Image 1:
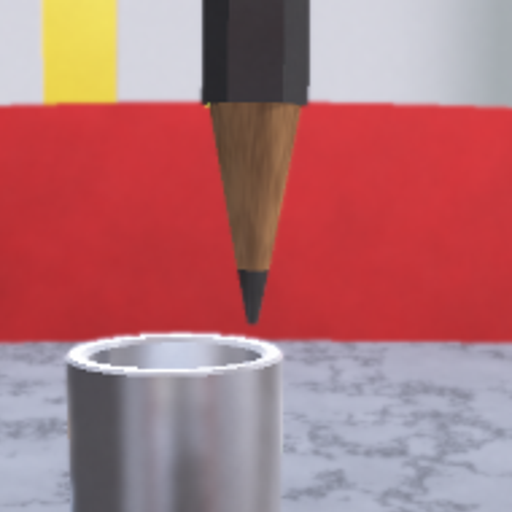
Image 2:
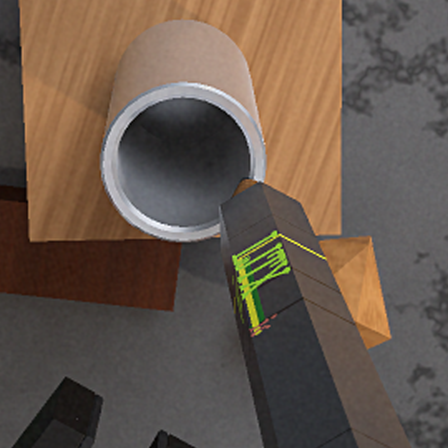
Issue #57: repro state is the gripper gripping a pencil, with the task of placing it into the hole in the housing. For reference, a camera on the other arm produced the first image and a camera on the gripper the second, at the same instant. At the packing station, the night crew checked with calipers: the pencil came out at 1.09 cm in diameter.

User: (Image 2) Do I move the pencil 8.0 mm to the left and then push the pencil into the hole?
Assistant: Not yet. Tilt the pencil's tail end 2.2 degrees to the left and 2.7 degrees further from the camera, pivoting on its leading end. Then make that move, and slide it straight in.
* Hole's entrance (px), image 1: (174, 351)
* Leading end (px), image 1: (252, 323)
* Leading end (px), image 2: (245, 181)
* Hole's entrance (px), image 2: (183, 164)
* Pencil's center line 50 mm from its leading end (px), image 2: (284, 299)
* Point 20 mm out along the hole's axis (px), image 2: (183, 209)
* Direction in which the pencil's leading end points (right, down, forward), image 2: [-0.08, -0.18, 0.98]
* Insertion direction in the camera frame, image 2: [-0.04, -0.23, 0.97]
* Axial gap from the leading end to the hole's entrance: 2.5 mm
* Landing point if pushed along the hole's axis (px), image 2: (244, 175)
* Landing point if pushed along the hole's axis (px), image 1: (252, 347)
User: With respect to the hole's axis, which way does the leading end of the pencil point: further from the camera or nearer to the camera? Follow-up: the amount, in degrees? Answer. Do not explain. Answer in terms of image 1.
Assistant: Nearer, 3.5 degrees
